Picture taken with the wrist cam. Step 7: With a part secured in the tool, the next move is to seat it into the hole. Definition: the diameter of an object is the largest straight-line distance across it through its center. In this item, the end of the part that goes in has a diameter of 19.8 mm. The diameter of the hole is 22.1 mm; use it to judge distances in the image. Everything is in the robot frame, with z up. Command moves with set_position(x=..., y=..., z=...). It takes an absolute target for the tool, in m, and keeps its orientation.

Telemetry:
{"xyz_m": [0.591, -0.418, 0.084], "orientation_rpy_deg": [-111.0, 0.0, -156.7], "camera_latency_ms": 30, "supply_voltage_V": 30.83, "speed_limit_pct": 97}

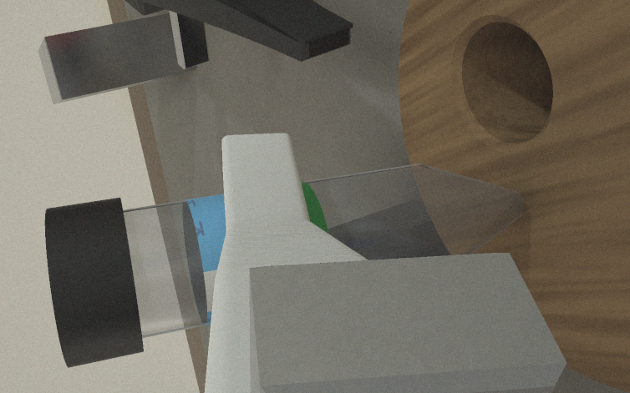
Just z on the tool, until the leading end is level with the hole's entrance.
set_position(x=0.591, y=-0.418, z=0.082)
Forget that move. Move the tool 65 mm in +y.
set_position(x=0.591, y=-0.353, z=0.084)
